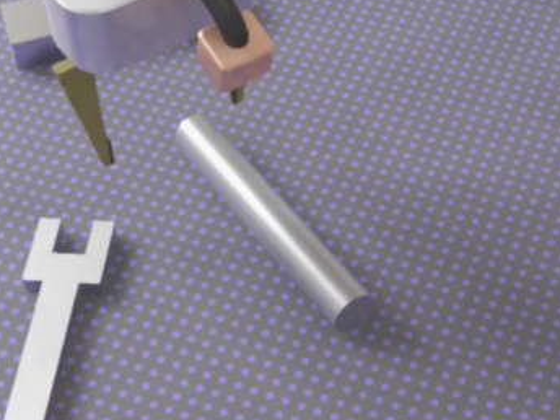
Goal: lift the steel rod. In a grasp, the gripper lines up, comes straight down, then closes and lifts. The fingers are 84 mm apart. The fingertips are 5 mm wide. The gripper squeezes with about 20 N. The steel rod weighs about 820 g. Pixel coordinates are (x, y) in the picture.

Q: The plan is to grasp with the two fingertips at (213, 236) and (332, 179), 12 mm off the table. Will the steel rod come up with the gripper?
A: Yes
